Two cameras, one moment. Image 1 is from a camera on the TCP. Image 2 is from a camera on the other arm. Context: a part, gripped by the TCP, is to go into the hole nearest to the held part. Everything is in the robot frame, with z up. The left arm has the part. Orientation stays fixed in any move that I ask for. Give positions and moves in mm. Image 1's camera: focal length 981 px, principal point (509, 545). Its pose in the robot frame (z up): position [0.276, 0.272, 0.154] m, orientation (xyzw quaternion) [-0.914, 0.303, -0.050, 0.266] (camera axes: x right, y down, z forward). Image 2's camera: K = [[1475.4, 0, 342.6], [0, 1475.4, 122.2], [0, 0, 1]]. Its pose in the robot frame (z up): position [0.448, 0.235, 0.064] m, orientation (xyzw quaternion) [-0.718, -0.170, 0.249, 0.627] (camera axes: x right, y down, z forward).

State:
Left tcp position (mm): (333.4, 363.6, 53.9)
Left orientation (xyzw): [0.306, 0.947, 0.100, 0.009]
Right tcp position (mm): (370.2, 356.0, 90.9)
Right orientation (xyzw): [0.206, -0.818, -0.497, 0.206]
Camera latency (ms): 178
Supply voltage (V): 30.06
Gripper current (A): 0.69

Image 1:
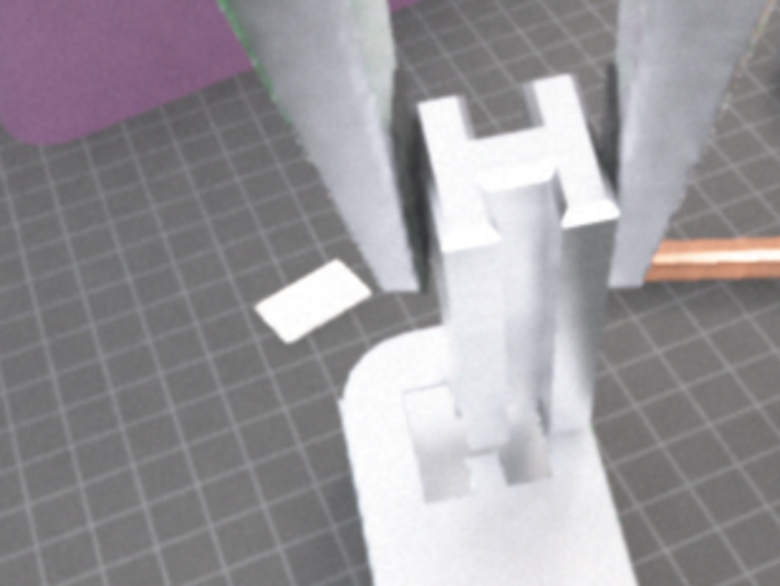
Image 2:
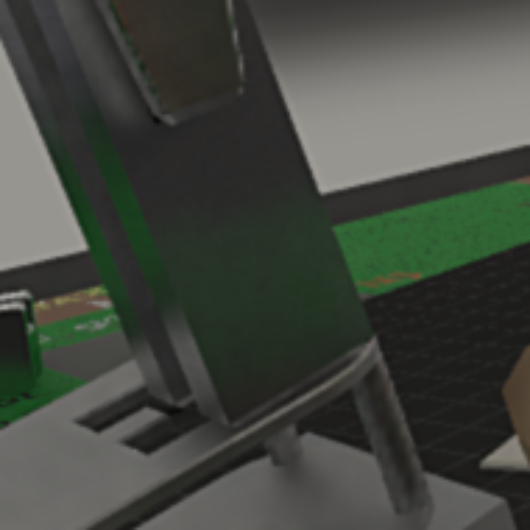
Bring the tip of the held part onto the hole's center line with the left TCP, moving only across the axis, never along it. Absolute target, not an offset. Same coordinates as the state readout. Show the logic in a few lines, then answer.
Now at (333.4, 363.6, 53.9)
Move by (-10.5, -2.4, -1.4)
x: 333.4 - 10.5 = 322.9
y: 363.6 - 2.4 = 361.2
z: 53.9 - 1.4 = 52.5
Answer: (322.9, 361.2, 52.5)
